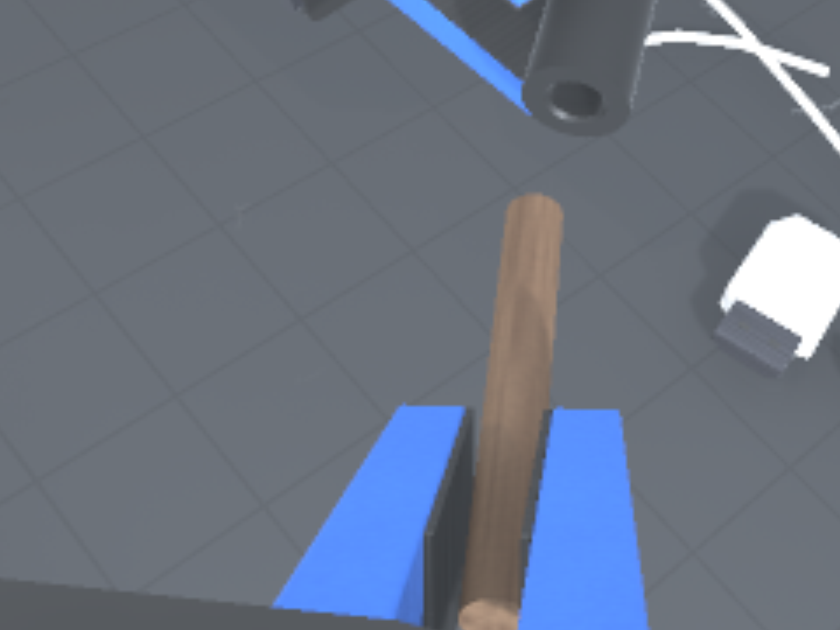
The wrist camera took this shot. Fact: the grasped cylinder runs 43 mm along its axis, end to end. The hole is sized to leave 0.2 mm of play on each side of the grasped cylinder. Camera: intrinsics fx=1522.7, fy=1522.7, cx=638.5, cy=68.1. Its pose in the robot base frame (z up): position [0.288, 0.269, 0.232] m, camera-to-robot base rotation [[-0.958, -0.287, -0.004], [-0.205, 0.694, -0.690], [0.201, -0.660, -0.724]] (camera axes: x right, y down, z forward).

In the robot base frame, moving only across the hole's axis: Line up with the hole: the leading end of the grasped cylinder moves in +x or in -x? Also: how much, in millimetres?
-x, 1.0 mm
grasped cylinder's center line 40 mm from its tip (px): [499, 582]
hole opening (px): [575, 102]

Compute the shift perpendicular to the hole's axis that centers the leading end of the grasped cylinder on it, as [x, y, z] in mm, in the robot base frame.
[-1.0, -0.2, -1.6]
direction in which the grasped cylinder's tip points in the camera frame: [0.01, -0.60, 0.80]
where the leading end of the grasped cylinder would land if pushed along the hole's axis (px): [568, 90]
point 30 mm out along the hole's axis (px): [507, 359]
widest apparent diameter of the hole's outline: 56 px
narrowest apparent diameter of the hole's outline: 34 px

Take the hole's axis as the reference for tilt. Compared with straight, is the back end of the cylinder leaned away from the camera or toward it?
Toward the camera

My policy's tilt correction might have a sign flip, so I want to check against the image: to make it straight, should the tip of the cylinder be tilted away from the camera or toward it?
The tip should be tilted toward the camera.
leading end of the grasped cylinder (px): [534, 215]

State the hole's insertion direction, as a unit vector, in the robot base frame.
[0.05, -1.00, 0.07]

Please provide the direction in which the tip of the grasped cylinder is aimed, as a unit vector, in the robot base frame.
[0.16, -0.97, -0.18]

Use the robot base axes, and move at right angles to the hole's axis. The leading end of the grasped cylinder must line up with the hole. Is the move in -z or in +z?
-z

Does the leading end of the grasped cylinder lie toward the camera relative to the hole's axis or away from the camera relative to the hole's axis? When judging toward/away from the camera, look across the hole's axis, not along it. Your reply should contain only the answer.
toward

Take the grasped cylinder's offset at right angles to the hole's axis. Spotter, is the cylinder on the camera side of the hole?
Yes

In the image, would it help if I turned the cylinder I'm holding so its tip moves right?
Yes

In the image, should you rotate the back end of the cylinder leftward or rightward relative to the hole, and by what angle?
Leftward, 7°
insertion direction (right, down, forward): [0.18, -0.75, 0.63]
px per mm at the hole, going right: 9.8
